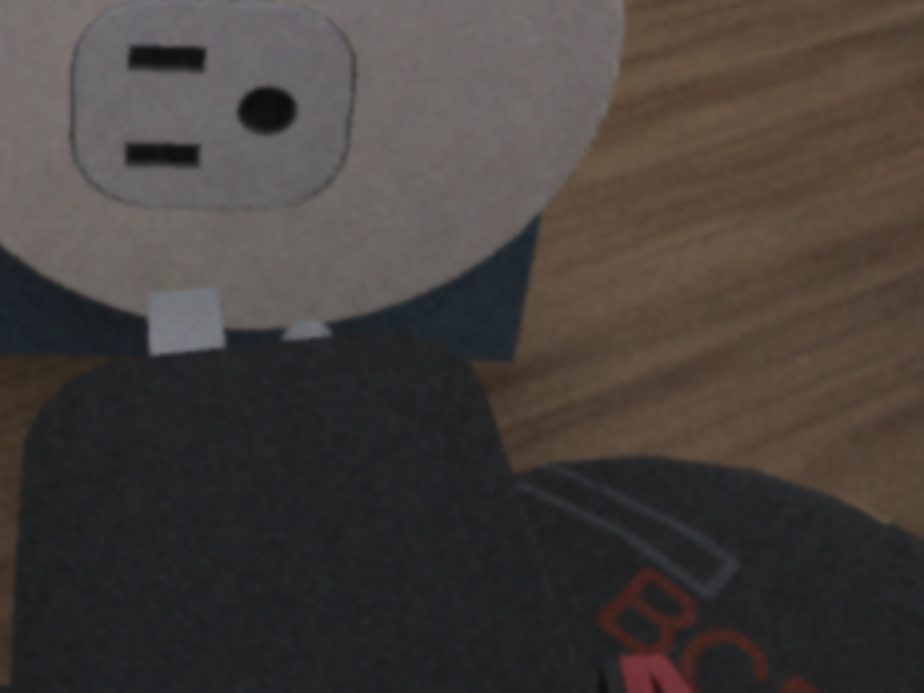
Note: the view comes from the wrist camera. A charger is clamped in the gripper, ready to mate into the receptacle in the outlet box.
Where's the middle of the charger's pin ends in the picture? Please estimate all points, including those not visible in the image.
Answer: (242, 345)

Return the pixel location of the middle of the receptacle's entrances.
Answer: (212, 109)

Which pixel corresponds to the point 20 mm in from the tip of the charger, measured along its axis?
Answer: (264, 507)

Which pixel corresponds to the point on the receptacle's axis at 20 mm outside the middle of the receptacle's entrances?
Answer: (213, 234)

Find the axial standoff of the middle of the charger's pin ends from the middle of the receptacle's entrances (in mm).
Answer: 30.8

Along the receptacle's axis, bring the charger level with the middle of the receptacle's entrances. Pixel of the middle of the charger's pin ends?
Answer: (237, 138)

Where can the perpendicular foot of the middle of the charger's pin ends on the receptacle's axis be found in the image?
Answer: (213, 314)

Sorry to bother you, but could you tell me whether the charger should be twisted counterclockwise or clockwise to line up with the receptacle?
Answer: Clockwise

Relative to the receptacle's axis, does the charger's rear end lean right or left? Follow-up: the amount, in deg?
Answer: 4.1° right

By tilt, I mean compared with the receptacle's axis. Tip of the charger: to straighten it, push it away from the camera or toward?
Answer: Toward

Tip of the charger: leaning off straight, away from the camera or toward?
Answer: Away

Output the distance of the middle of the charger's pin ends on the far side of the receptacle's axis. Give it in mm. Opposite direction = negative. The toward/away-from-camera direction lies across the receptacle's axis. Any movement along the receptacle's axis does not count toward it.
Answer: +3.9

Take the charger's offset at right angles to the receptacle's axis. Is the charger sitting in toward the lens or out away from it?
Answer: out
